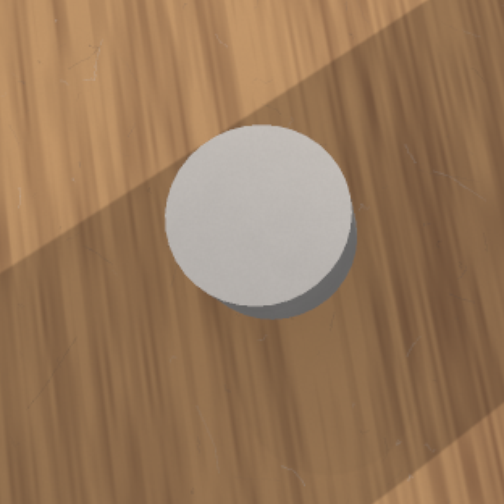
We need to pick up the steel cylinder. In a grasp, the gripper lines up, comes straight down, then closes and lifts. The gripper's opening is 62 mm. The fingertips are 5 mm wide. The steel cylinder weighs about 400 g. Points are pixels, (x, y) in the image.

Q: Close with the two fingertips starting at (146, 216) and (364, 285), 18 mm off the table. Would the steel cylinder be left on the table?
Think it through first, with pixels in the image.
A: Way in: clear.
The fingers overlap it by 10 mm from their tips.
Width at the pads: 46 mm
Once gripped, the pads press on it about 15° from head-on.
Weight: about 400 g
Center of mass: (267, 226), 8 mm horizontally from the middle of where it's gripped
The pads can hold that.
Answer: No.
